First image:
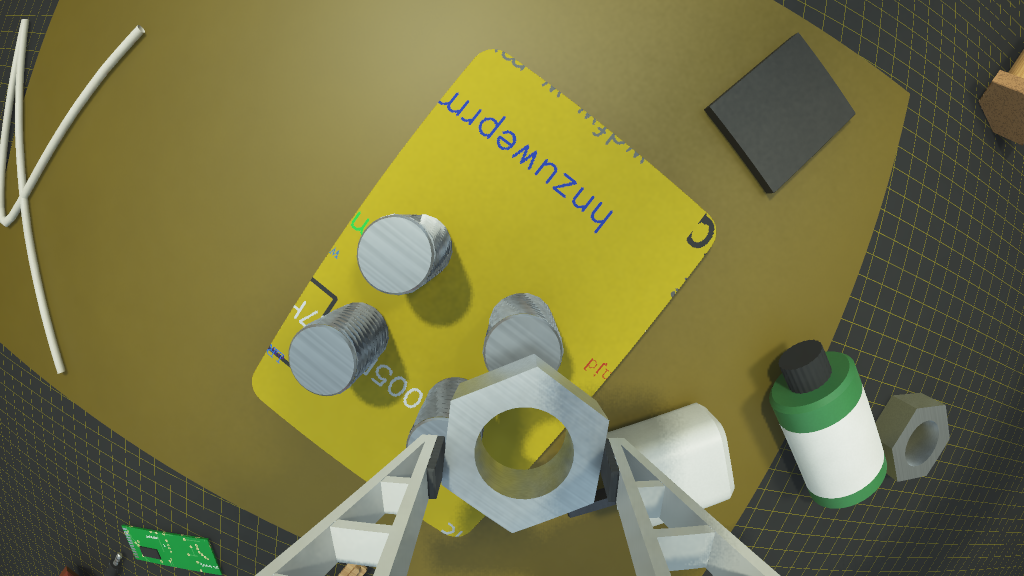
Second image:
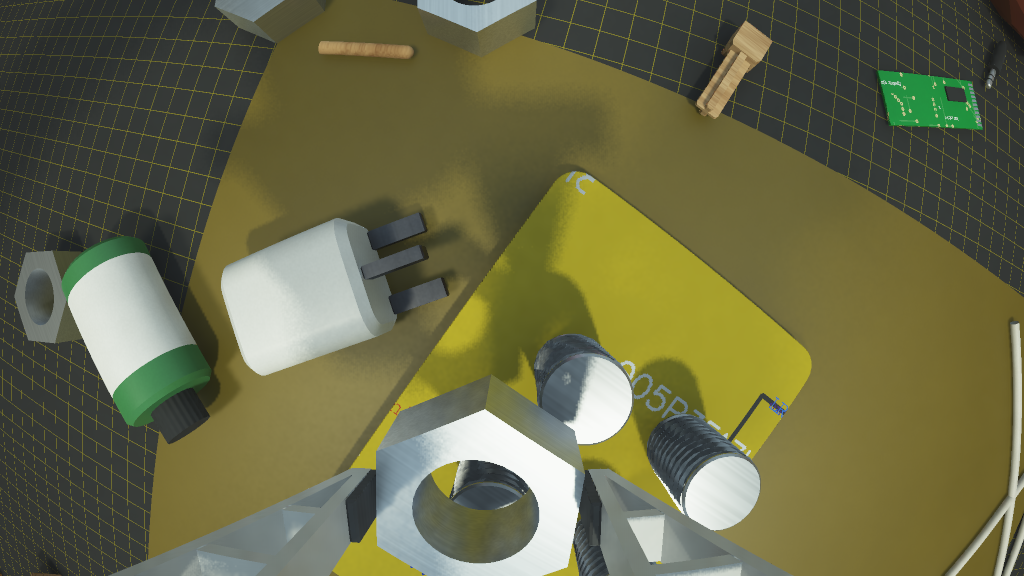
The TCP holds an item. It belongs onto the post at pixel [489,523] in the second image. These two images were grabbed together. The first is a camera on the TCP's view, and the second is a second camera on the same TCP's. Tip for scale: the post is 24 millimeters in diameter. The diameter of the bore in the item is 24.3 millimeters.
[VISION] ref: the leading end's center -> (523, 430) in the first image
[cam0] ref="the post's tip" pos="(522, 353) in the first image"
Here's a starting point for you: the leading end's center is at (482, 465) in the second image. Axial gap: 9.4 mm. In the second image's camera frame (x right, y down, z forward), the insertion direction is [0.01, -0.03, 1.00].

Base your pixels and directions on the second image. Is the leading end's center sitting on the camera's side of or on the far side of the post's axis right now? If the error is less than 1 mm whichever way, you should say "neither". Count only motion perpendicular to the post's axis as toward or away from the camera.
camera's side
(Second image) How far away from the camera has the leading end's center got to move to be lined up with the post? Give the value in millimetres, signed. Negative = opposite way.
20
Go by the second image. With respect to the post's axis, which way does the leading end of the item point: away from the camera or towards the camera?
towards
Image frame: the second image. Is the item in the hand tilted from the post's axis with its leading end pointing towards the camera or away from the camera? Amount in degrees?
6.5° towards
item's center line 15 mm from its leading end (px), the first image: (523, 447)
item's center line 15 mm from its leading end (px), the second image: (477, 500)
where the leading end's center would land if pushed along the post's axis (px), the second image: (485, 451)
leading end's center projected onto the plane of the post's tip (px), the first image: (522, 417)
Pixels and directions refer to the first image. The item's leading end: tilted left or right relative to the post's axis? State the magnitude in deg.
0.4° left
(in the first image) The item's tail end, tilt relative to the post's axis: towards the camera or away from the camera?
towards
